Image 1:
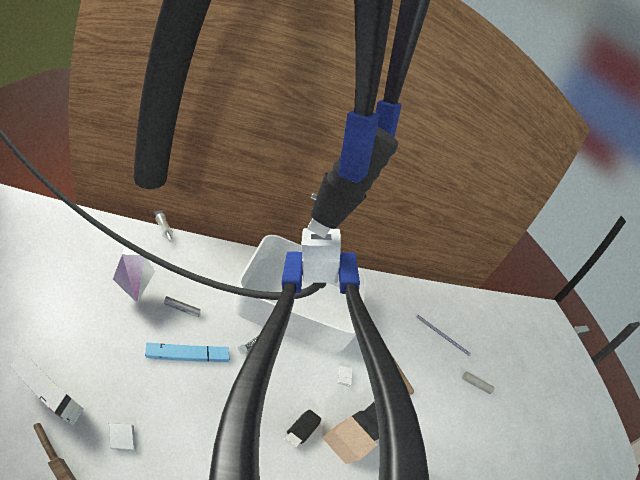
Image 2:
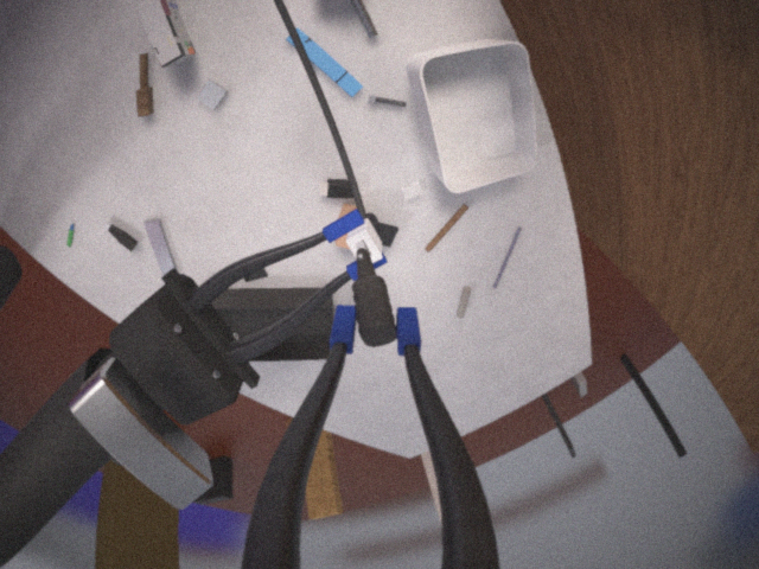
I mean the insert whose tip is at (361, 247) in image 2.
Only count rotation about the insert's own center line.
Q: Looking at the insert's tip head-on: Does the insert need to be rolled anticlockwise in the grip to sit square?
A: yes

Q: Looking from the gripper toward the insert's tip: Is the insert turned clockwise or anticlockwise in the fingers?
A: anticlockwise

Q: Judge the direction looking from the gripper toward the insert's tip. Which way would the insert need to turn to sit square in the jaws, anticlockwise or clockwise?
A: clockwise

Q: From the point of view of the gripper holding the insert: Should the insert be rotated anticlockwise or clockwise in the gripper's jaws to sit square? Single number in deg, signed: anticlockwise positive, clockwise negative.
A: -16
